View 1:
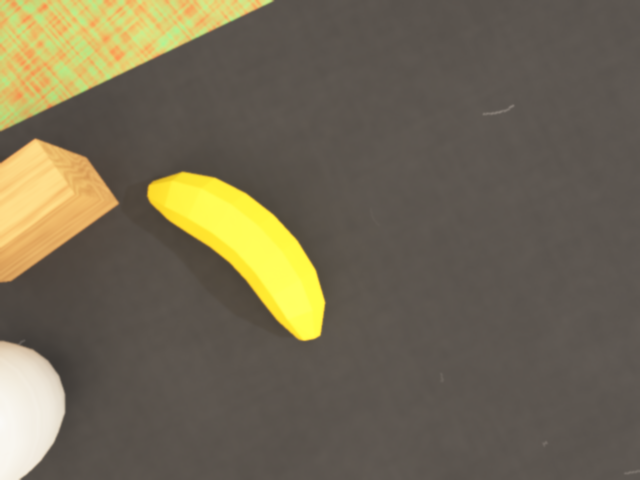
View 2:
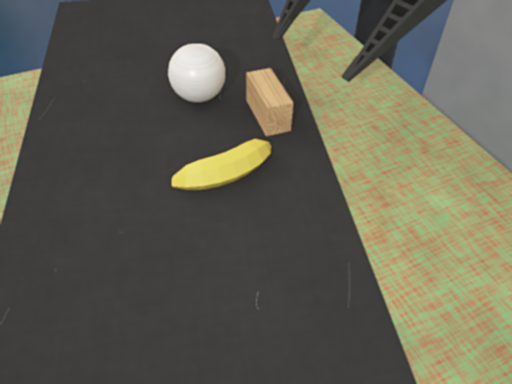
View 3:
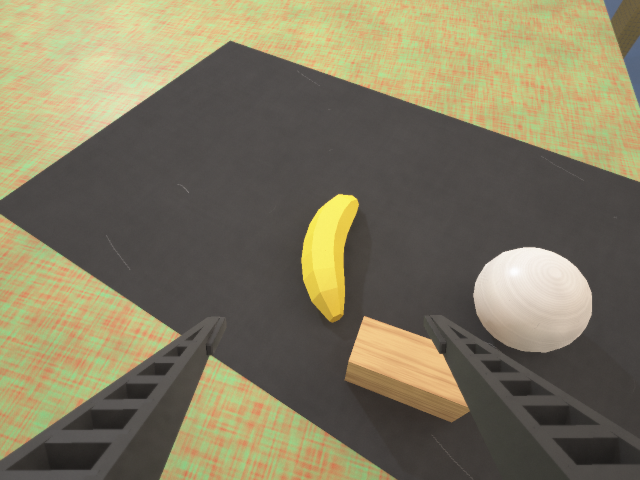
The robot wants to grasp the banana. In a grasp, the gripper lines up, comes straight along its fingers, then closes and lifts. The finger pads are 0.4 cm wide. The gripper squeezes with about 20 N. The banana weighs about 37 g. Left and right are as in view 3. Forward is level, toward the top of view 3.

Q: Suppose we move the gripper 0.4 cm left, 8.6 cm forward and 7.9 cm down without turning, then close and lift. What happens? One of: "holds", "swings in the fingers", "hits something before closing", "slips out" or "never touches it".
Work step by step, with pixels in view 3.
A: Open fingertips: [261, 249] and [372, 248]
Their height above the table: 1.0 cm
Way in: clear.
The fingers overlap it by 2.4 cm from their tips.
Width at the pads: 2.8 cm
Once gripped, the pads press on it about 10° from head-on.
Weight: about 37 g
Center of mass: [328, 245]
The pads can hold that.
Answer: holds

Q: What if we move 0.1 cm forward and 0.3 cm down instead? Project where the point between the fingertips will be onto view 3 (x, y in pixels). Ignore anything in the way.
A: [325, 323]

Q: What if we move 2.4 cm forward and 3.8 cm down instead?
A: [323, 306]
